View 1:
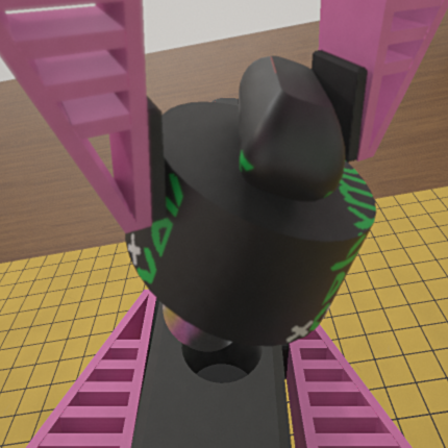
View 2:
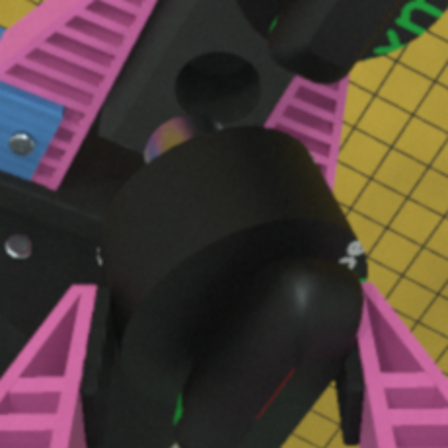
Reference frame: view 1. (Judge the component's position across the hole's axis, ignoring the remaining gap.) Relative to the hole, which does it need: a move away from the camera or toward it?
away

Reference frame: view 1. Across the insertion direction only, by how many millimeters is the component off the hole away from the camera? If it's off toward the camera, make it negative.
-4.3 mm

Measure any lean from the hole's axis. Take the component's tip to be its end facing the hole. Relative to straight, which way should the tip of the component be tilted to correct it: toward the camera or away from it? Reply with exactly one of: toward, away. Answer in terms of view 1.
away

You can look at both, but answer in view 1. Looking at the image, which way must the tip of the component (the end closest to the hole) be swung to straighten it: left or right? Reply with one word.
right

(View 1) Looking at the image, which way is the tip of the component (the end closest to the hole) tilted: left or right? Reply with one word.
left

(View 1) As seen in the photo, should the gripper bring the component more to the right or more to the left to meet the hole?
It should bring it more to the right.
